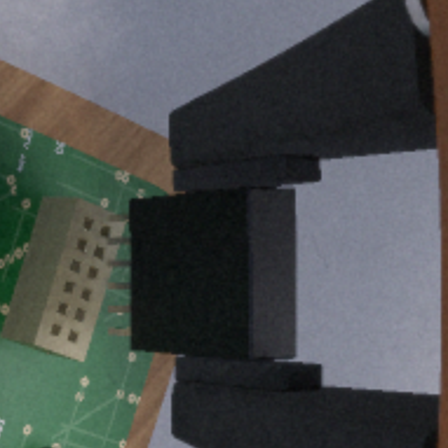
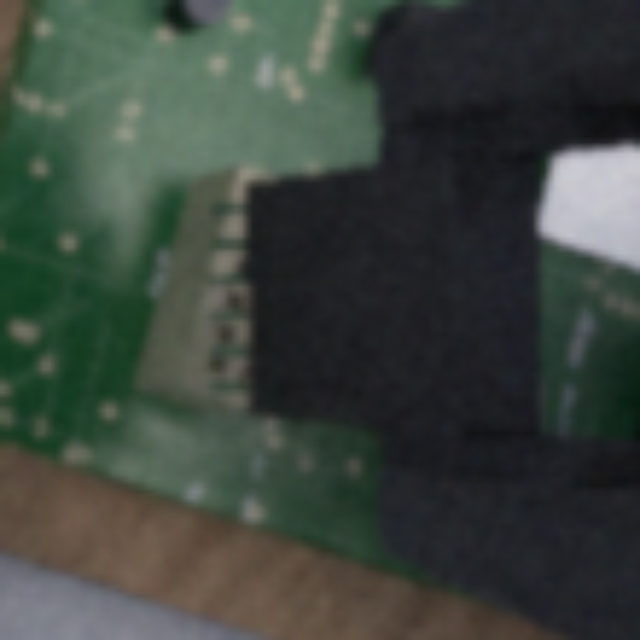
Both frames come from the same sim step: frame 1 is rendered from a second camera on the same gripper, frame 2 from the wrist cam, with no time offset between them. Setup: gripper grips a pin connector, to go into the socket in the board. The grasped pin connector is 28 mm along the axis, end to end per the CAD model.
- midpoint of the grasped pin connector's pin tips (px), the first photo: (119, 274)
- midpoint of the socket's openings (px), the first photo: (81, 280)
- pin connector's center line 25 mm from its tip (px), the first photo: (253, 273)
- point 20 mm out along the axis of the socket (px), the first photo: (189, 293)
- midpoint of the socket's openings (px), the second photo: (255, 289)
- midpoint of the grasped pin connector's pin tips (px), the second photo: (230, 297)
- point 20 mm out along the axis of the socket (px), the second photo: (412, 266)
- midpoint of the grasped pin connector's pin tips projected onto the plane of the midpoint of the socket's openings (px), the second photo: (212, 300)
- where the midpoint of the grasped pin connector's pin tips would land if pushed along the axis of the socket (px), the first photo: (106, 273)
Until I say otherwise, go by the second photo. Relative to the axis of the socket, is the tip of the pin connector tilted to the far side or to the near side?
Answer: near side
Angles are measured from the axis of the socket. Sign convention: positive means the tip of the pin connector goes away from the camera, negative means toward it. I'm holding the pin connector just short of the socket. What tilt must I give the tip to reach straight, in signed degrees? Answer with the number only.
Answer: 3
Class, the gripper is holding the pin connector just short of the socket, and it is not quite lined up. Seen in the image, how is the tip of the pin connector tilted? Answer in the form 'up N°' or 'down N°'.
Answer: up 4°
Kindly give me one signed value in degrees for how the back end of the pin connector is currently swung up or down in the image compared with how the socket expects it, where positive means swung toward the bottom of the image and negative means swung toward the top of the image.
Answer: +4°
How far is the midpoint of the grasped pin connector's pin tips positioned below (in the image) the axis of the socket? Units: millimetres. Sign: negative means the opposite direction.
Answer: 0.3
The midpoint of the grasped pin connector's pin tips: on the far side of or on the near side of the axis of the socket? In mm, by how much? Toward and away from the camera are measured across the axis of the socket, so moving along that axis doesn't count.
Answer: near side, 3.5 mm
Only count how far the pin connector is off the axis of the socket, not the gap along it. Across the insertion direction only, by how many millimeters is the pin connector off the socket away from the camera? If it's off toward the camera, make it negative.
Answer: -3.5 mm
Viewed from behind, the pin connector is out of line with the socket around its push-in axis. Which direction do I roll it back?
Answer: Clockwise
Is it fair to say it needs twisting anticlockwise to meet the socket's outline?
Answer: No
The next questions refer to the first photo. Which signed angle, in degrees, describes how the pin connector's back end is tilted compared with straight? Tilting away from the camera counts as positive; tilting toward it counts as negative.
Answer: -4°
